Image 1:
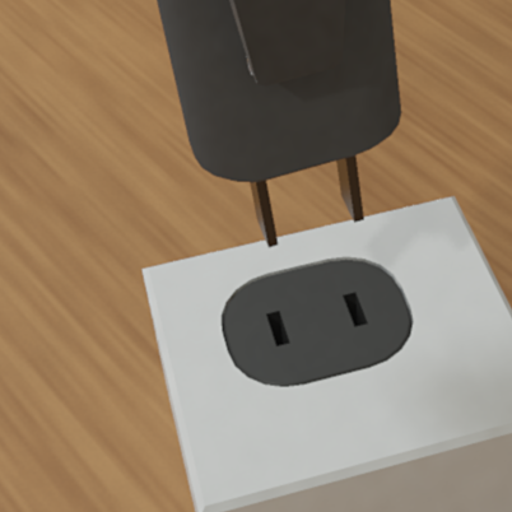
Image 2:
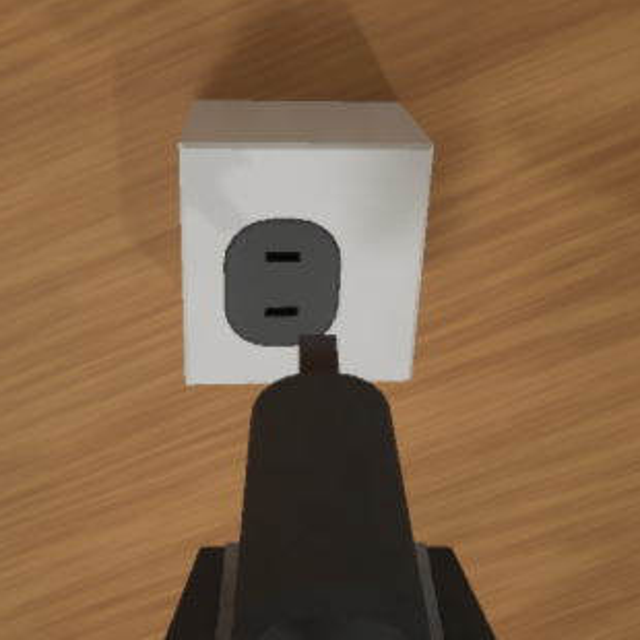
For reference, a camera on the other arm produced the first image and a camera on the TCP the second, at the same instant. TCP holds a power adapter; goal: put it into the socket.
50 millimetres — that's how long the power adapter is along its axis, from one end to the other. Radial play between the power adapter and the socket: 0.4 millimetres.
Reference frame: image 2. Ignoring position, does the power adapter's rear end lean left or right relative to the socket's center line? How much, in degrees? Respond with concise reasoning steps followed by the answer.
Leading end at (316,367)
30 mm back along its center line: (323,524)
If it were straight, that would be at (339,516)
The difference has a component of 17.0 px left
At about 7.87 px/mm, that's 17.0 / 7.87 = 2.2 mm
Its rear end leans asin(2.2 / 30) = 4° that way, so its leading end points right
Answer: 4° left

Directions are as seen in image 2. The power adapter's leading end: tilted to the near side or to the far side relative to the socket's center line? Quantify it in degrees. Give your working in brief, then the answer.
If it were straight, the power adapter would be seen about 37° from end-on
It's seen about 39° from end-on
Its rear end leans 39 - 37 = 2° to the far side, so its leading end points to the near side
Answer: 2° to the near side

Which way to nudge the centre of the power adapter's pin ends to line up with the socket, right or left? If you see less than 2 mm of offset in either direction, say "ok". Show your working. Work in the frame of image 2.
Leading end at (316,367), socket at (282,284)
Gap along the axis ≈ 26.5 mm
Pushed straight in, it lands at (304,287)
Its miss has a component of 21.9 px right
Scale that way ≈ 4.86 px/mm
Offset = 21.9 / 4.86 = 4.5 mm
Answer: left

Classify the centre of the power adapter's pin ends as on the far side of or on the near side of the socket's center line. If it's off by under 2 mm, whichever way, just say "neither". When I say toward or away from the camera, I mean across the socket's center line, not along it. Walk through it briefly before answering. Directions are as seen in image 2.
Image 2: leading end at (316,367), socket at (282,284)
Image 1: leading end at (310,221), socket at (316,318)
Let g be the gap along the axis, d the offset away from image 2's camera, and s the offset to the right in image 2
s ≈ 4.5 mm
In image 2 it looks 14.2 mm out along the axis: 0.5 g + 0.86 d - 0.03 s = 14.2
In image 1 it looks 13.7 mm out along the axis: 0.65 g - 0.25 d - 0.72 s = 13.7
Solving: g = 26.5 mm, d = 1.2 mm
Answer: neither
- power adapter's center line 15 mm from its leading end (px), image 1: (297,140)
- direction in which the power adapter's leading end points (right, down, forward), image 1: [0.09, 0.78, 0.62]
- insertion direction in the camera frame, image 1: [0.03, 0.75, 0.66]
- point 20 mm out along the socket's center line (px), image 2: (287,342)
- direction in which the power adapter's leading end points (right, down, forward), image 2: [0.00, -0.36, 0.93]
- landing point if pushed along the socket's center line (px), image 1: (320,341)
